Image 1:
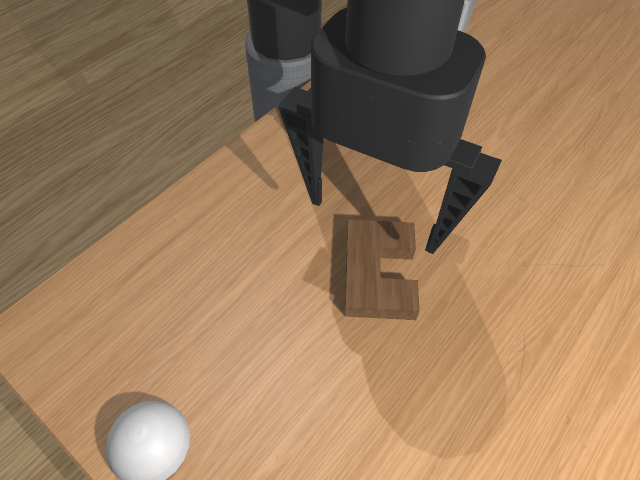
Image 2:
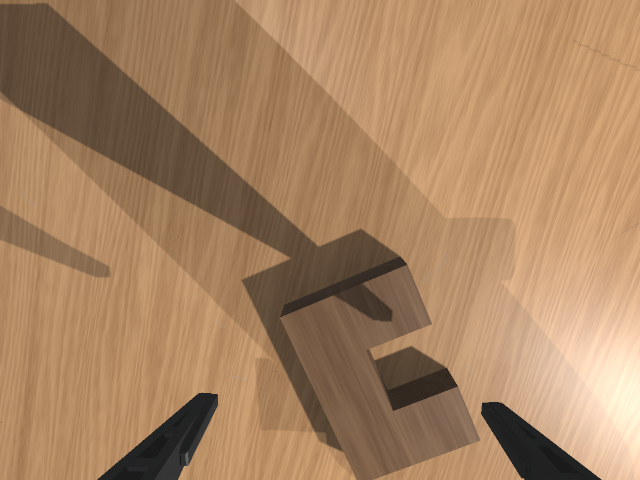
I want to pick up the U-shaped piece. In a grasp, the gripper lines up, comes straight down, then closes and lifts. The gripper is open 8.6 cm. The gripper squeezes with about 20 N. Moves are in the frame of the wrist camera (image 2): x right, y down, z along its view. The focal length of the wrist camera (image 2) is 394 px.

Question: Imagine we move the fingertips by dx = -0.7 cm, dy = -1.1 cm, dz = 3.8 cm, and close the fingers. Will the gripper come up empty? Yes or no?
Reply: No
